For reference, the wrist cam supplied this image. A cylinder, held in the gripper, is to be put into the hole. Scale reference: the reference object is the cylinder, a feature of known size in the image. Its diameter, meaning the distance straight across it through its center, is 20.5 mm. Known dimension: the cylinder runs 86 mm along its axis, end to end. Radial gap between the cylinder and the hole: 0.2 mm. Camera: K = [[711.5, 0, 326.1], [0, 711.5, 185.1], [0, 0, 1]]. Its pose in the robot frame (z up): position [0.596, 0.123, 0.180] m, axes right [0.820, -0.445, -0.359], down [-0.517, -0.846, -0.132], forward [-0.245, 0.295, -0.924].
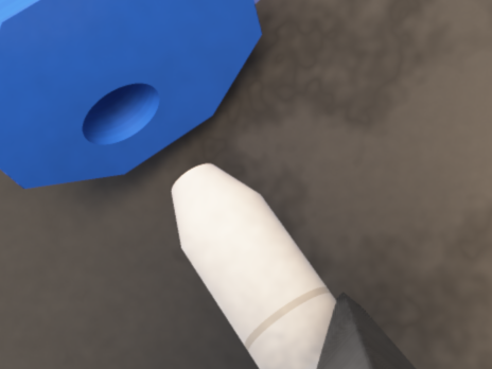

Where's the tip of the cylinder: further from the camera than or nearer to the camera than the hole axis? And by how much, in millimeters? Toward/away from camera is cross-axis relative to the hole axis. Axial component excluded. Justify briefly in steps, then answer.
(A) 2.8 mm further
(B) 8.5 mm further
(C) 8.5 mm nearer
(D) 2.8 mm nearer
Tip at (194, 180), hole at (122, 114)
Gap along the axis ≈ 30.3 mm
Pushed straight in, it lands at (125, 87)
Its miss has a component of 20.6 px nearer to the camera
Scale that way ≈ 2.43 px/mm
Offset = 20.6 / 2.43 = 8.5 mm
So: C

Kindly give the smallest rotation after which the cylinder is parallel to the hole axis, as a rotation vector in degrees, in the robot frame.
[-1, 0, 2]

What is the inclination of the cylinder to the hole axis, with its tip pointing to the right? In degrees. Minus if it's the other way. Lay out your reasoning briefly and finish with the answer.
Tip at (194, 180)
30 mm back along its center line: (267, 289)
If it were straight, that would be at (271, 285)
The difference has a component of 5.2 px to the left
At about 4.86 px/mm, that's 5.2 / 4.86 = 1.1 mm
Its back end leans asin(1.1 / 30) = 2° that way, so its tip points to the right
So: 2

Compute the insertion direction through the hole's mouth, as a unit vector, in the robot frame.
[-0.20, 0.98, 0.00]

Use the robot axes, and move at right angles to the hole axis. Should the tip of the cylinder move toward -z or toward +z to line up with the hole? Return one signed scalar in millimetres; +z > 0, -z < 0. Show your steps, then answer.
Move to the right ≈ -4.5 mm, along [0.92, 0.18, -0.36]
Move further from the camera ≈ 8.5 mm, along [-0.35, -0.07, -0.93]
z: -4.5 × -0.36 + 8.5 × -0.93 = -6.3 mm
So: -6.3

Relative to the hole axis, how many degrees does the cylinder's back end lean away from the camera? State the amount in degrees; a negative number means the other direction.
1
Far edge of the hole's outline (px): (135, 133)
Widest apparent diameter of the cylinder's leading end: 51 px
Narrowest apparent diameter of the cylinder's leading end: 22 px
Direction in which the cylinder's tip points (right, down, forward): [-0.57, -0.76, 0.32]
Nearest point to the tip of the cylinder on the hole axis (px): (187, 205)
